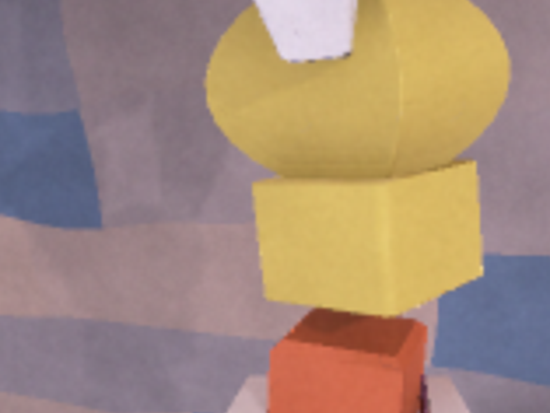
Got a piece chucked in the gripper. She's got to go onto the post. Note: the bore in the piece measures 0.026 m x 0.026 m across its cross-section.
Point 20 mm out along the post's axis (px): (360, 228)
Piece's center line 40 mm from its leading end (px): (356, 73)
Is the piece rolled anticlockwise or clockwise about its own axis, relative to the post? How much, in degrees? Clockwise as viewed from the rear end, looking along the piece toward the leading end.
Clockwise, 24 degrees
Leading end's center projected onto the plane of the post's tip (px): (372, 332)
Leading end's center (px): (375, 286)
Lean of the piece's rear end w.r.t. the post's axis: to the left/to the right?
Left
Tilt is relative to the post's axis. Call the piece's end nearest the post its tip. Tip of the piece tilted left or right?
Right
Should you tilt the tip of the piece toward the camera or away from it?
away
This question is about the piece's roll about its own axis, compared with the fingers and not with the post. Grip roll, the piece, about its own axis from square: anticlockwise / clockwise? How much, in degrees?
Clockwise, 24 degrees
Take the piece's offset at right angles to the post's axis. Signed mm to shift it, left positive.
3.6 mm
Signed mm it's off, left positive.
-3.6 mm
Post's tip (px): (353, 329)
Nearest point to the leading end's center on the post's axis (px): (356, 283)
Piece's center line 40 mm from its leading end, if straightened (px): (390, 73)
